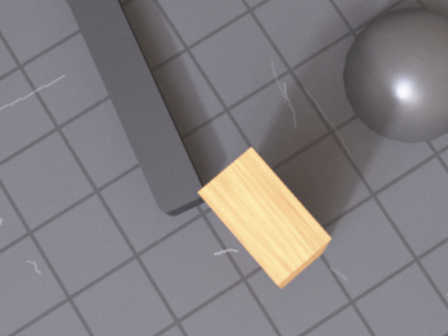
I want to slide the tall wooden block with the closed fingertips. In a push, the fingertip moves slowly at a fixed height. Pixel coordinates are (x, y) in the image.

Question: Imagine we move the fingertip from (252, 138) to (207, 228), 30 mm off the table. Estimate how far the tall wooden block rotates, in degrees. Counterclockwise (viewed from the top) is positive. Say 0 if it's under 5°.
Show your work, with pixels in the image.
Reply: In the image, it goes mostly down.
The center of mass is at (268, 227).
The push's line passes left of the center of mass.
Pushing down, left of the center of mass, turns it counterclockwise.
Answer: 52
